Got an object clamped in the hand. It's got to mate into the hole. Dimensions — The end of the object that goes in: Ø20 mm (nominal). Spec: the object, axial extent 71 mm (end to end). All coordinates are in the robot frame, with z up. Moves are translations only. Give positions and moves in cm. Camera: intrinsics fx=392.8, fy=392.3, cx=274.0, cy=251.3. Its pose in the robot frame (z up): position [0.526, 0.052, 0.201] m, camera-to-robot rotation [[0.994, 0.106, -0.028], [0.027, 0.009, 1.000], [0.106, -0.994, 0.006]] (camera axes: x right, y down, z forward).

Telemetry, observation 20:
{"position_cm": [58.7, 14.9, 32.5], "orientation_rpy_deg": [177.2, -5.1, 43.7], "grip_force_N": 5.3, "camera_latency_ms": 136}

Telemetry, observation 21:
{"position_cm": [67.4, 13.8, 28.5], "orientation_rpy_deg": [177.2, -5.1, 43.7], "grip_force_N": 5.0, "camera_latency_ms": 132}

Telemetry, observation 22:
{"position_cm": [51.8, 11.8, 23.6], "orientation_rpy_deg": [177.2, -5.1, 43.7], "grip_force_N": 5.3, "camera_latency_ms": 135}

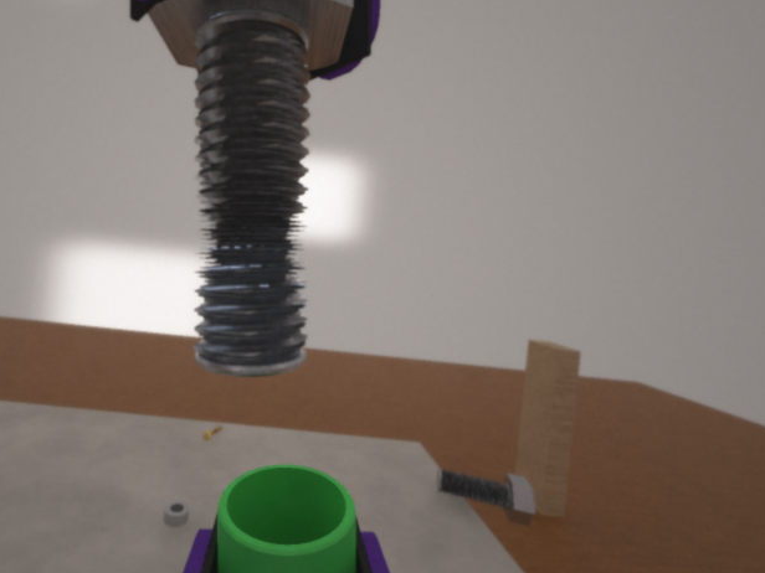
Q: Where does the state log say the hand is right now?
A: [51.8, 11.8, 23.6]
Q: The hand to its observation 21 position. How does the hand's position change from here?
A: [15.6, 2.0, 4.9]
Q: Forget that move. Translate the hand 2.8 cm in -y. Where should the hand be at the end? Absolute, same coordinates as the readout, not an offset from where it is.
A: [51.8, 9.0, 23.6]
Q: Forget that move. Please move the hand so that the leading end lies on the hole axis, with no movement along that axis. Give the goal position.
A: [52.4, 11.8, 23.7]
